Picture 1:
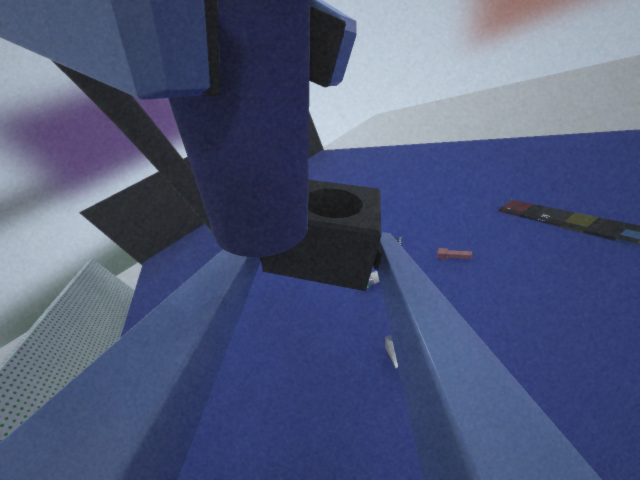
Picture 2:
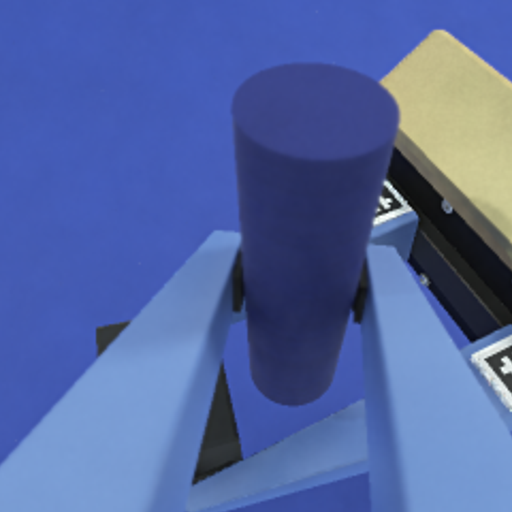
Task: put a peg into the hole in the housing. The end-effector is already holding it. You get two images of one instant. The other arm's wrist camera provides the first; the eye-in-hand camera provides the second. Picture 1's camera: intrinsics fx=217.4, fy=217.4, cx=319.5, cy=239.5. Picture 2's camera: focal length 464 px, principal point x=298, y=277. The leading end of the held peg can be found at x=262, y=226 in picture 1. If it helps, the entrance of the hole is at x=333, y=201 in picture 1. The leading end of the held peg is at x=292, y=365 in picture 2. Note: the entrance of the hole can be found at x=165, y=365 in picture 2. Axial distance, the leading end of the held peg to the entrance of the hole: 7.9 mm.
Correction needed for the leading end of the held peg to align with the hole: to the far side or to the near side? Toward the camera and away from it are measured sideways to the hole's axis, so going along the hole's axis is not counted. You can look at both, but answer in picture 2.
Far side
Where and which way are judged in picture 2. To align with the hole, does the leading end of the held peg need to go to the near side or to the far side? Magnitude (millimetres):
Far side, 10.4 mm
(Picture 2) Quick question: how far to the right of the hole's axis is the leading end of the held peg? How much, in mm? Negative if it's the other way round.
30.8
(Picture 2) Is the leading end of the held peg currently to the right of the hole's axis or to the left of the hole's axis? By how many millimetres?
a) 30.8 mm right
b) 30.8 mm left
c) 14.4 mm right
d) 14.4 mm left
a
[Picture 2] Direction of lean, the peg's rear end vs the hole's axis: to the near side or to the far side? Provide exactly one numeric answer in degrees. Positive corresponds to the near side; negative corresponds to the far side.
0
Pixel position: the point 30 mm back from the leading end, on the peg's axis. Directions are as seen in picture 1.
x=237, y=54
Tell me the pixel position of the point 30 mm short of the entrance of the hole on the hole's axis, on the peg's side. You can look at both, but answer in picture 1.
x=342, y=101
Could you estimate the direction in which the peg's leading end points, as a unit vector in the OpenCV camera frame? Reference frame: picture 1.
[-0.04, 0.78, 0.63]
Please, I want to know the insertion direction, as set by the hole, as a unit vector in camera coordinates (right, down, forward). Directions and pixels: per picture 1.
[-0.04, 0.78, 0.63]
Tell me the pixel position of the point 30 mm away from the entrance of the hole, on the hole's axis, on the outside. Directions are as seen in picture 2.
x=140, y=299
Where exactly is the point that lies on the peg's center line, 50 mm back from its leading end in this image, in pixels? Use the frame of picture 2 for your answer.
x=305, y=220
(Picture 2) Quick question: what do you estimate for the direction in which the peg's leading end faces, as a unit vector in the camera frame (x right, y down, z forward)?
[-0.05, 0.60, 0.79]
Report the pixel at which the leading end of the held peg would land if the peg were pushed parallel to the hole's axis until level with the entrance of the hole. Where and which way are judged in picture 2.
x=291, y=379
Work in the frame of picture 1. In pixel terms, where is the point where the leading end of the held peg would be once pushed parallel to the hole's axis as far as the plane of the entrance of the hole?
x=266, y=251
